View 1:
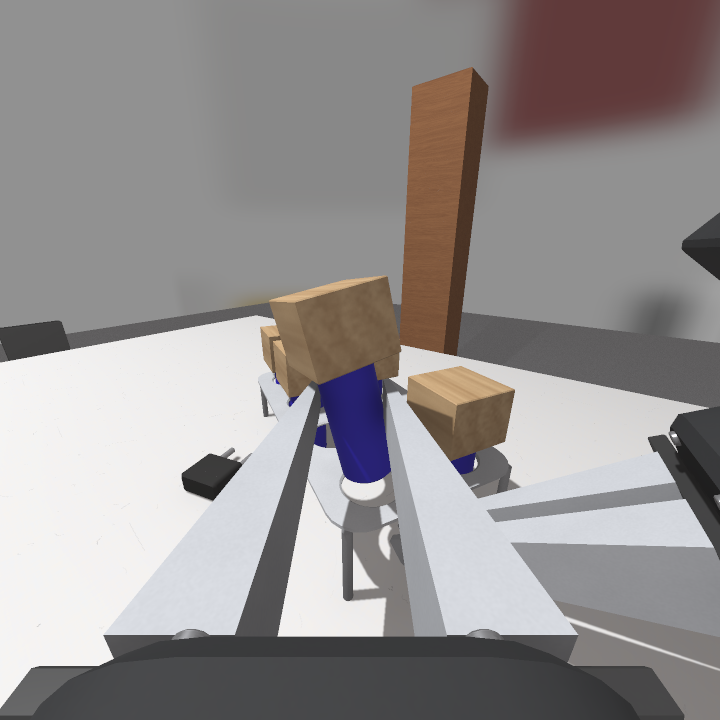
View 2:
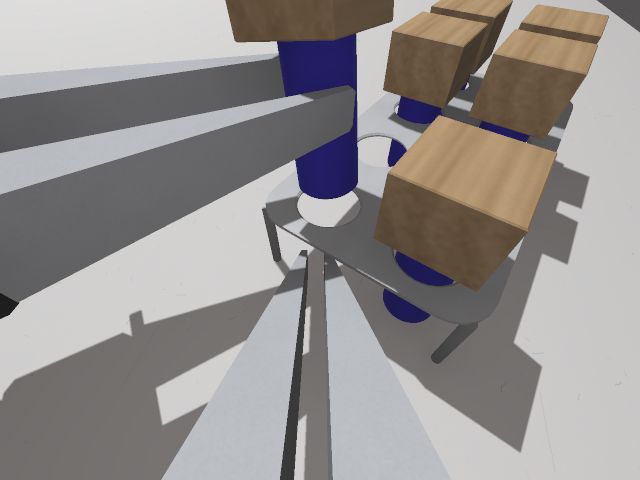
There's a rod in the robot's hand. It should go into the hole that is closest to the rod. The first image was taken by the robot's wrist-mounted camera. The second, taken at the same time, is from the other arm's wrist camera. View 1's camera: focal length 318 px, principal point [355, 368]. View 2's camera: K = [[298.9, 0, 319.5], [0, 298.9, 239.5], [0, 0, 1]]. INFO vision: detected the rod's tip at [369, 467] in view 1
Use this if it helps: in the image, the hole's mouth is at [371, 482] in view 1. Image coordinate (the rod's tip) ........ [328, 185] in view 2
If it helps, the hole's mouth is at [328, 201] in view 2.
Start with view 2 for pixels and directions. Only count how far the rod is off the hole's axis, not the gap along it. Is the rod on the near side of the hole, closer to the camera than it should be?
No
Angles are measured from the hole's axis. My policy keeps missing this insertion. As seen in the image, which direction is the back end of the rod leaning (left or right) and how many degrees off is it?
Left, 5.3 degrees
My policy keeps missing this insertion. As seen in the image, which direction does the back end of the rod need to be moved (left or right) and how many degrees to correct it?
Right, 5.3 degrees
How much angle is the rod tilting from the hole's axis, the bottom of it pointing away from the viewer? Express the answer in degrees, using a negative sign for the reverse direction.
-11.8
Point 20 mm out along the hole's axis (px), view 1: [371, 450]
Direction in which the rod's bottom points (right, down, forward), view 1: [0.22, 0.92, 0.33]
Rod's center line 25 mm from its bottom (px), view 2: [324, 132]
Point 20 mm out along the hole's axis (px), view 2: [329, 168]
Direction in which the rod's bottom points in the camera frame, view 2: [0.09, 0.76, 0.64]
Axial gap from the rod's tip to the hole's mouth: 9.3 mm
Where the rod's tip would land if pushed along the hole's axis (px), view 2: [328, 200]
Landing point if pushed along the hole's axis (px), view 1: [369, 482]
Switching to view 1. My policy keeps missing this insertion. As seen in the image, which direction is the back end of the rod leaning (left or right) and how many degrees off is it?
Left, 12.9 degrees
